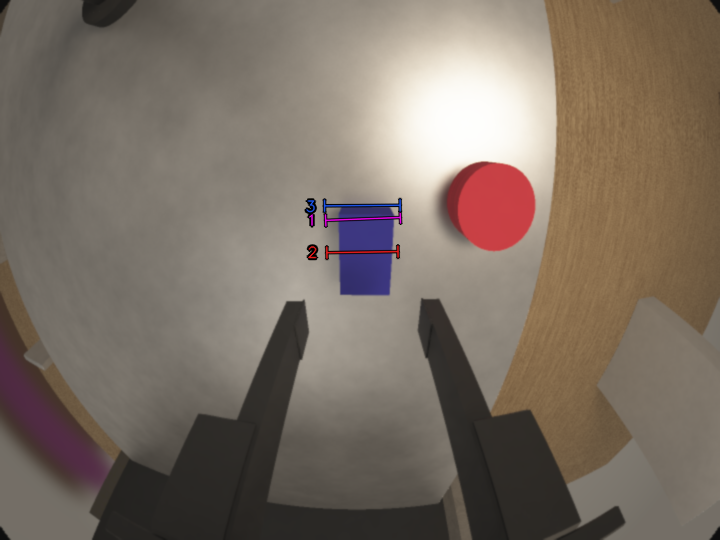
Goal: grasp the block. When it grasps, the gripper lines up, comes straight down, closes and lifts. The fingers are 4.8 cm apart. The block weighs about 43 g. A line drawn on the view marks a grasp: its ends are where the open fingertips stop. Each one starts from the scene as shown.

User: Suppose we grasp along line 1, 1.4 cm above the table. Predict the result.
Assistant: It's held firmly, and lifts cleanly.

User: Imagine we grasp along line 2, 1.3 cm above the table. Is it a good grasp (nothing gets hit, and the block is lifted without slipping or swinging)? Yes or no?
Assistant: Yes
